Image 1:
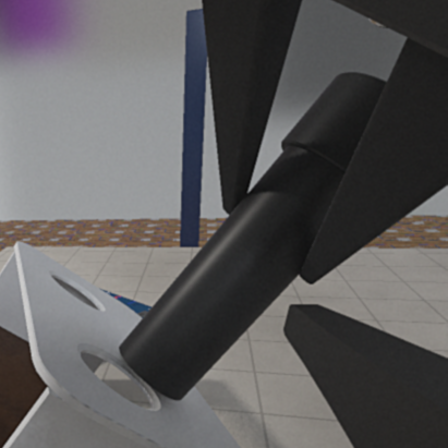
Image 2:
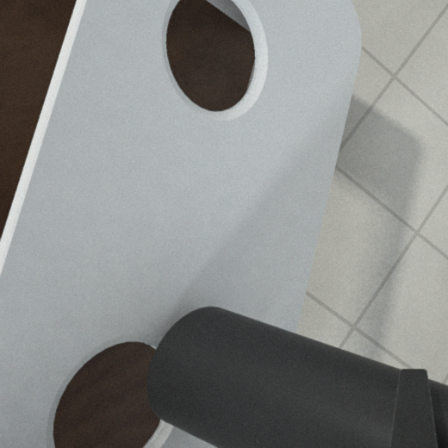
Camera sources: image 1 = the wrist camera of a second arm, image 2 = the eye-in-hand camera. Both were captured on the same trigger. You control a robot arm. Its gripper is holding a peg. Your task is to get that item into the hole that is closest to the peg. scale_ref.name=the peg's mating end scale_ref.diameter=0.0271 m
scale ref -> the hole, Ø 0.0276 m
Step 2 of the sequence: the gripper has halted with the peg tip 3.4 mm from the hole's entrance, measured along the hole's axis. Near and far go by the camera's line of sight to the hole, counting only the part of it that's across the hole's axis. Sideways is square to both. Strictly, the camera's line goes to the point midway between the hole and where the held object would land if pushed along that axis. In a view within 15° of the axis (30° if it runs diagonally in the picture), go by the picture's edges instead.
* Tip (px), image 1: (150, 371)
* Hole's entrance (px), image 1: (119, 375)
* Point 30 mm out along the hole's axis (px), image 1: (179, 297)
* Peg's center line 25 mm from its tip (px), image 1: (200, 315)
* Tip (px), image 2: (198, 364)
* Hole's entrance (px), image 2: (122, 408)
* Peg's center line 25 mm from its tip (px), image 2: (281, 399)
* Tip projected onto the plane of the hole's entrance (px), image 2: (187, 361)
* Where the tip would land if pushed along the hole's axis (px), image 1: (144, 379)
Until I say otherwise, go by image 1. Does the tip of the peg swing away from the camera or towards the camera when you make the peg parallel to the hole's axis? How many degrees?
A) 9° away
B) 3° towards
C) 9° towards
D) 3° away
B
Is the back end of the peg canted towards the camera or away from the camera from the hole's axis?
Towards
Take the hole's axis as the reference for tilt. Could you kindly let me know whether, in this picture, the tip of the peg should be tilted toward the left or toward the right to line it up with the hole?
The tip should be tilted toward the right.
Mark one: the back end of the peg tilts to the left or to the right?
right
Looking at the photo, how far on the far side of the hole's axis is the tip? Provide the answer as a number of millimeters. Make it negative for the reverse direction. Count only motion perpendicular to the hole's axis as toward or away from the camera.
16.1
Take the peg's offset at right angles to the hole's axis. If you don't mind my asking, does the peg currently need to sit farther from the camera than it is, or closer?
closer
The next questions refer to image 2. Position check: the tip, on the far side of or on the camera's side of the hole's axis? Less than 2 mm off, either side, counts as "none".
Far side
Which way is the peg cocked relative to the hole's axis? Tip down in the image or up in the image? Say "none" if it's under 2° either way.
Up
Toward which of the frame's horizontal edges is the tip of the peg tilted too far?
Toward the top edge
